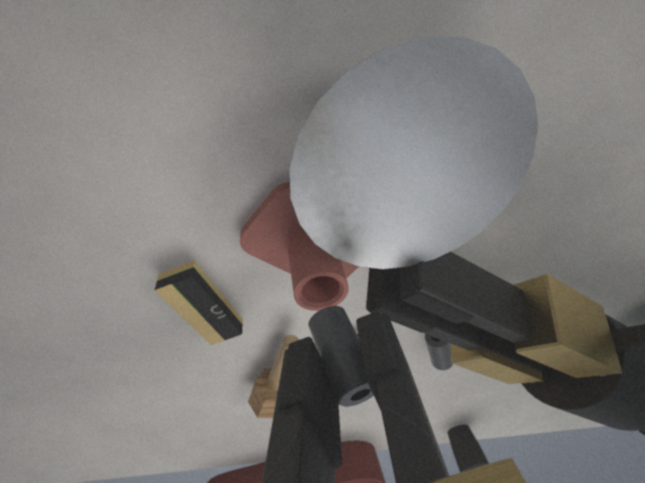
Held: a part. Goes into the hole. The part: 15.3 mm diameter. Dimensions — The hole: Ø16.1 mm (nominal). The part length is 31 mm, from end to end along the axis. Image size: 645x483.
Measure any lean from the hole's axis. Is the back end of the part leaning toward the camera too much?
No
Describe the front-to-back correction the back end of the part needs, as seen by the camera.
Leaning toward the camera
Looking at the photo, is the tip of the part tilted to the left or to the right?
To the left.
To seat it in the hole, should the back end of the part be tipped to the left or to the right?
left
